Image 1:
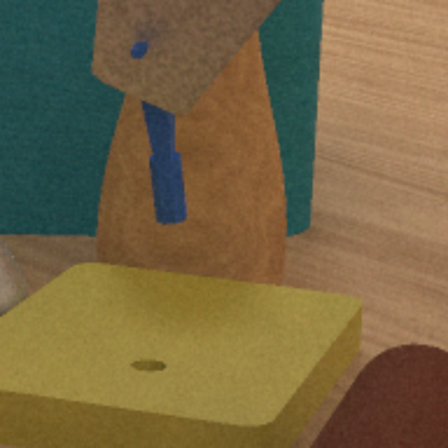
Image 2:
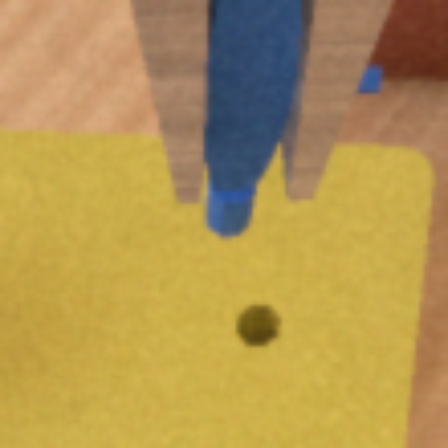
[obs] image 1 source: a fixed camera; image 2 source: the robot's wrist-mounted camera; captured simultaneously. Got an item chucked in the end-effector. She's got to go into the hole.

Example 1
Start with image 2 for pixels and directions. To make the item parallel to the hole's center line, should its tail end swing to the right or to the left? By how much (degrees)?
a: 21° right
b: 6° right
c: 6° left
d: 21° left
c
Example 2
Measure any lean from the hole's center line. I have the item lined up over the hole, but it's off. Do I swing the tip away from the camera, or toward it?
Toward the camera.
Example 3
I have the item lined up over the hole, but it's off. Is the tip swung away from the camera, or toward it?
Away from the camera.
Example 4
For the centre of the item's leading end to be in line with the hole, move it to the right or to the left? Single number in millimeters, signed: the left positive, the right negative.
-1.4
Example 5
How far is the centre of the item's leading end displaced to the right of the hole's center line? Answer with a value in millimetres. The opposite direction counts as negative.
-1.4
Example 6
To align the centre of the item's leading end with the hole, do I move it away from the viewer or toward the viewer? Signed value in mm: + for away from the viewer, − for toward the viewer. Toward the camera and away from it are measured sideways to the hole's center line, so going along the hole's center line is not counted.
-3.0
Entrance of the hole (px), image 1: [149, 365]
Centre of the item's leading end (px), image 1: [171, 219]
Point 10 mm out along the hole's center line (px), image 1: [150, 311]
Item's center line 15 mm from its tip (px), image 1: [162, 136]
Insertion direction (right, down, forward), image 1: [-0.05, 0.96, 0.27]
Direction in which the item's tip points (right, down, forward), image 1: [0.09, 0.92, 0.38]
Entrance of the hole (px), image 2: [258, 325]
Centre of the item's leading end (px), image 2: [228, 216]
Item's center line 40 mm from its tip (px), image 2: [250, 46]
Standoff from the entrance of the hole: 26.2 mm
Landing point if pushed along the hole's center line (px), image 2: [244, 306]
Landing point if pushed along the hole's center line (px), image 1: [166, 363]
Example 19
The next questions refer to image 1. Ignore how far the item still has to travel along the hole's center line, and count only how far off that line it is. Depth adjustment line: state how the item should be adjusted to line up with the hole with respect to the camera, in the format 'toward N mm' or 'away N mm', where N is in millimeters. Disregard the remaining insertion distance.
toward 1.3 mm
